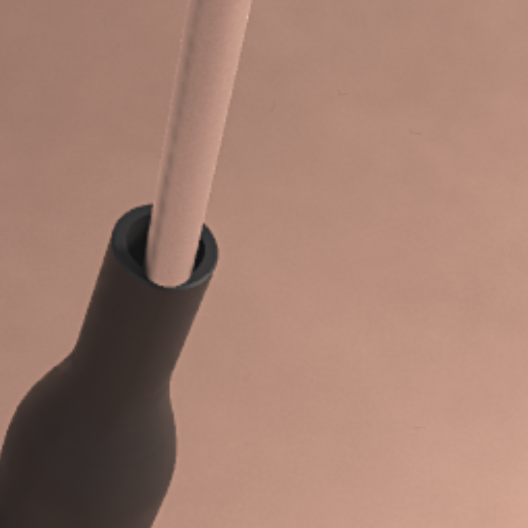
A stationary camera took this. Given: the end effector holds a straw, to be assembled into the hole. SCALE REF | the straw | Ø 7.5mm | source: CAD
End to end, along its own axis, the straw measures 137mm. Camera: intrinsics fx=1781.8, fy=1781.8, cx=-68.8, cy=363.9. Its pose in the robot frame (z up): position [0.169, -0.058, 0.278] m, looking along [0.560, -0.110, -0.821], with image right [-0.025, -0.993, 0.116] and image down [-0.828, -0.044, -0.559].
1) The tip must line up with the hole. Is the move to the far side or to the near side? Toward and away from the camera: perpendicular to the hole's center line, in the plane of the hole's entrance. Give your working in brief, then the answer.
Tip at (167, 265), hole at (165, 244)
Gap along the axis ≈ 1.3 mm
Pushed straight in, it lands at (165, 271)
Its miss has a component of 24.9 px to the near side
Scale that way ≈ 5.04 px/mm
Offset = 24.9 / 5.04 = 4.9 mm
Final answer: far side
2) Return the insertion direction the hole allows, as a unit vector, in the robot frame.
[0.00, 0.00, -1.00]
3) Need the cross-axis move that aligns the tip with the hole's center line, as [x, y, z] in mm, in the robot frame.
[5.1, -0.5, 0.0]
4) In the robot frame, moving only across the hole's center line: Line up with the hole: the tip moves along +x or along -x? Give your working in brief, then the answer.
Move right ≈ -1.4 mm, along [-0.37, -0.93, 0.00]
Move to the far side ≈ 4.9 mm, along [0.93, -0.37, 0.00]
x: -1.4 × -0.37 + 4.9 × 0.93 = 5.1 mm
Final answer: +x
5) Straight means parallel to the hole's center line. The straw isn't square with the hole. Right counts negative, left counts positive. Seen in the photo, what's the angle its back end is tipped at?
5°
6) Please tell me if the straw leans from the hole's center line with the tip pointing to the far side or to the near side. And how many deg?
7° to the far side
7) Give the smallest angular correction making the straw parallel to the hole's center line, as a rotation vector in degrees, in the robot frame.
[7, 4, 0]
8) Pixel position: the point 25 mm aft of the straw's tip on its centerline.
(187, 167)
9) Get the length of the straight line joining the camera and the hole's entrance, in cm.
27.6 cm
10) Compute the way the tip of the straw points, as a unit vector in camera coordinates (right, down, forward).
[0.01, 0.50, 0.87]
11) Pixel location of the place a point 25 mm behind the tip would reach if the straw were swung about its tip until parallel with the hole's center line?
(208, 157)
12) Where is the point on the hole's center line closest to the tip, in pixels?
(167, 239)
